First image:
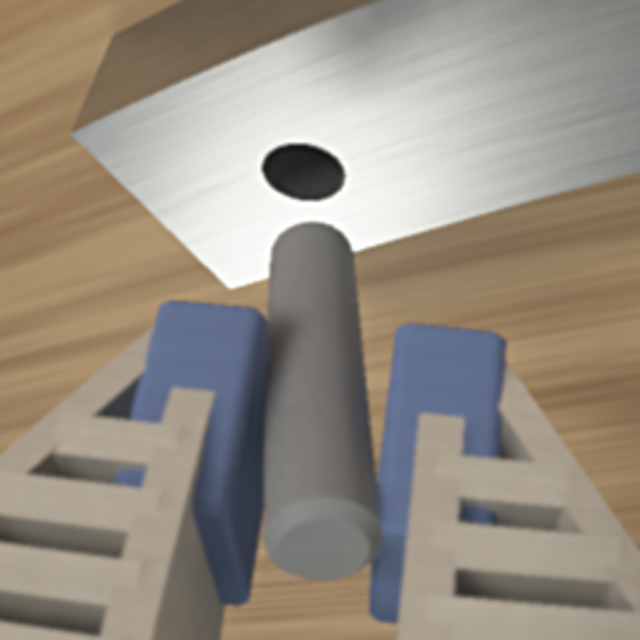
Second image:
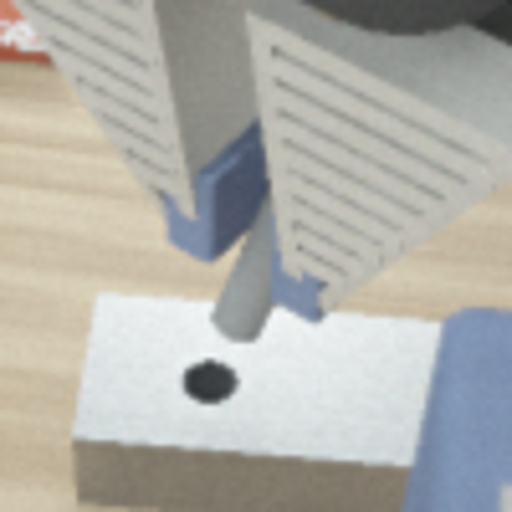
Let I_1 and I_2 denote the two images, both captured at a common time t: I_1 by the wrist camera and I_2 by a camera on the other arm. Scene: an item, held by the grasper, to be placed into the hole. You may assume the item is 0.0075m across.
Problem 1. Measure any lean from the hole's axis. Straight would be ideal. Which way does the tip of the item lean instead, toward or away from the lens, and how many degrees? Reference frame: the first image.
Away from the lens, 21°
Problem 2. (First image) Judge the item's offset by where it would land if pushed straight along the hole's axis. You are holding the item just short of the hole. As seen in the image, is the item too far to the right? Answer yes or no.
Yes
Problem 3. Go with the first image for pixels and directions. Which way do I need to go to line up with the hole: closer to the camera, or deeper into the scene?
Deeper into the scene.
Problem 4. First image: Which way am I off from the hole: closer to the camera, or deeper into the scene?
Closer to the camera.
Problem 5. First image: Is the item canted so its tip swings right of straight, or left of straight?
Left
